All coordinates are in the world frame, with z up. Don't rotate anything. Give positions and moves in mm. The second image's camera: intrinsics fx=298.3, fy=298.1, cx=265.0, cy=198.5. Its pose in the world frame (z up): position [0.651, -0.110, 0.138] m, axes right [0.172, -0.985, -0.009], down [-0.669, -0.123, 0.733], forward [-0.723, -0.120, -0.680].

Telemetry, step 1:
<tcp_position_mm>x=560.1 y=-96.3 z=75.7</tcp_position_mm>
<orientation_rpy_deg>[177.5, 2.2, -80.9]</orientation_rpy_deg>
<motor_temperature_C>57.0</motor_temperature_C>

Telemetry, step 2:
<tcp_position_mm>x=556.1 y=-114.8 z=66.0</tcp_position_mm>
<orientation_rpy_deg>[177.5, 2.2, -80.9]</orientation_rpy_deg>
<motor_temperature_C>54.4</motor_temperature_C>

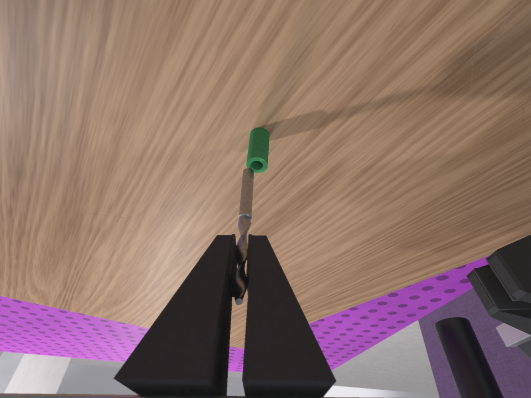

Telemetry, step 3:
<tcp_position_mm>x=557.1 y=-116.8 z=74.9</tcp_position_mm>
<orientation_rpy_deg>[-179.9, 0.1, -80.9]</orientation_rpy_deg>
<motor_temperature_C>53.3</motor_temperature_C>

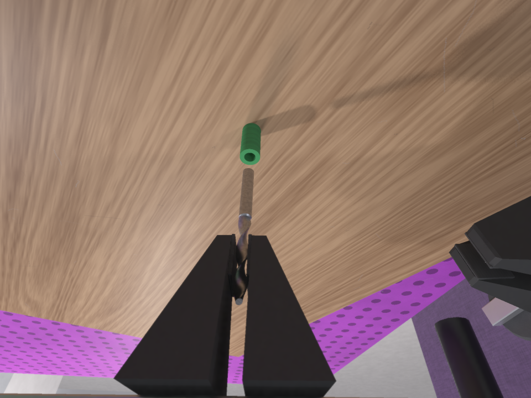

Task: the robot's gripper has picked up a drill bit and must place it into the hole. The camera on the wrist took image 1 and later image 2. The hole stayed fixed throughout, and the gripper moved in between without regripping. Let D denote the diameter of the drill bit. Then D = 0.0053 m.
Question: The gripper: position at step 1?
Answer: x=560.1 y=-96.3 z=75.7
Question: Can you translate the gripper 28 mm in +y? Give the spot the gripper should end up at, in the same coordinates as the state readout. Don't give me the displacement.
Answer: x=557.1 y=-88.8 z=74.9
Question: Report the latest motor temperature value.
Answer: 53.3 C
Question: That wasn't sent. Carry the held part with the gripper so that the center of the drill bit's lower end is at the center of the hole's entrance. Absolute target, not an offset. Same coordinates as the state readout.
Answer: x=557.1 y=-117.0 z=64.4
